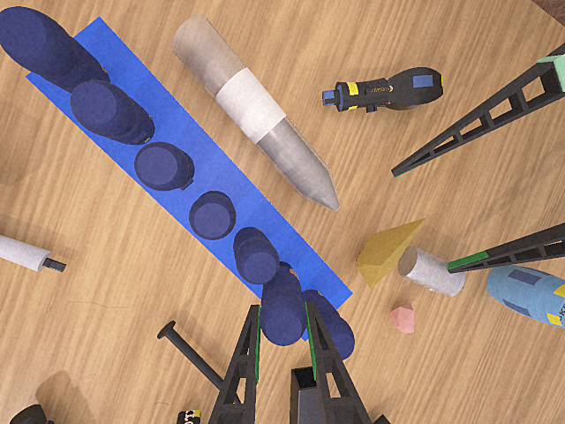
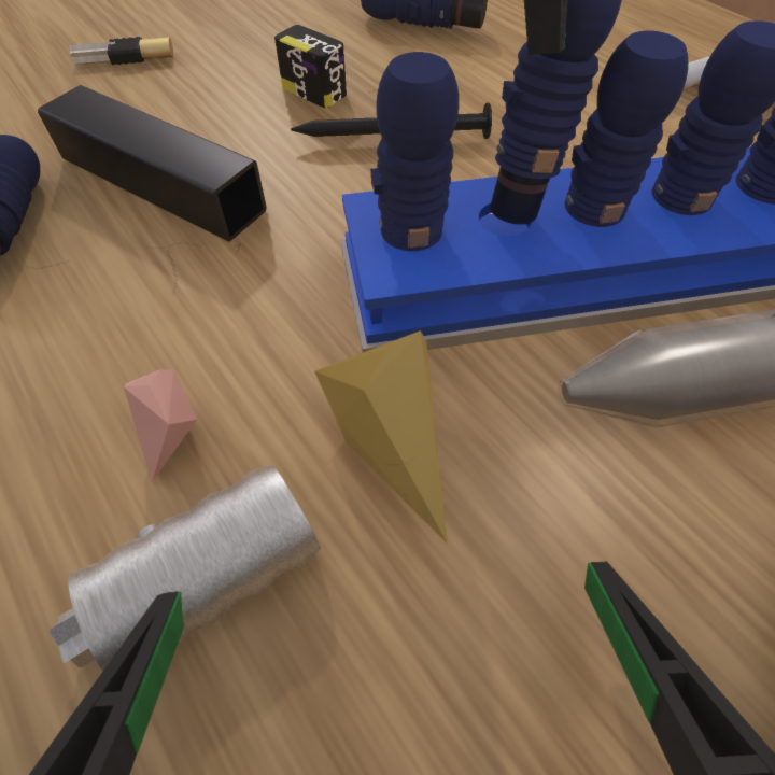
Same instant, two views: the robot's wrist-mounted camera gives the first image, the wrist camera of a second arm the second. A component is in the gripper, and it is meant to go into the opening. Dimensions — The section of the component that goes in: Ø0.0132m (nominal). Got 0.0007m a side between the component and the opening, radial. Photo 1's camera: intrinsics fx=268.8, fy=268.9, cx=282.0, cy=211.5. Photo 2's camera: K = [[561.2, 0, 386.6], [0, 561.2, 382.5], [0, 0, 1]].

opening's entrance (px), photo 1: (280, 273)
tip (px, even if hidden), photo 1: (281, 272)
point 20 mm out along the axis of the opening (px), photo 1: (289, 287)
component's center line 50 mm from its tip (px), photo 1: (283, 317)
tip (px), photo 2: (513, 212)
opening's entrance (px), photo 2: (504, 218)
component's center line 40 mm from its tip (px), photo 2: (560, 51)
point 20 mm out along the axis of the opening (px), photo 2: (518, 154)
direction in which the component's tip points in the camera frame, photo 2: [-0.11, 0.69, 0.72]
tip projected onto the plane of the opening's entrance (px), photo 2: (511, 219)
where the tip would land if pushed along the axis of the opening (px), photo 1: (280, 270)

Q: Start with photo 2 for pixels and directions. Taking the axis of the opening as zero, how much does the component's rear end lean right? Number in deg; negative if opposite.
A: 3

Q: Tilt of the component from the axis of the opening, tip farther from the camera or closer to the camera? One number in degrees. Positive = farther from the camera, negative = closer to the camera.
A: -11

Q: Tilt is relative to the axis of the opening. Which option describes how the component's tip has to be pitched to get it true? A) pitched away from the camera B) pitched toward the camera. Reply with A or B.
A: A

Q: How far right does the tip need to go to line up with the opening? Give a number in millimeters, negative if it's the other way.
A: -2

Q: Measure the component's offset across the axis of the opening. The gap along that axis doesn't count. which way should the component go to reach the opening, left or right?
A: left

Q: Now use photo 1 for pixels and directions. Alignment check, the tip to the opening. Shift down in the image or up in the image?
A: down

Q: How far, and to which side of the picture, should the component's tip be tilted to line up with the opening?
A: 12° to the left

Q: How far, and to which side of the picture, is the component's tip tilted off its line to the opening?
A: 12° to the right
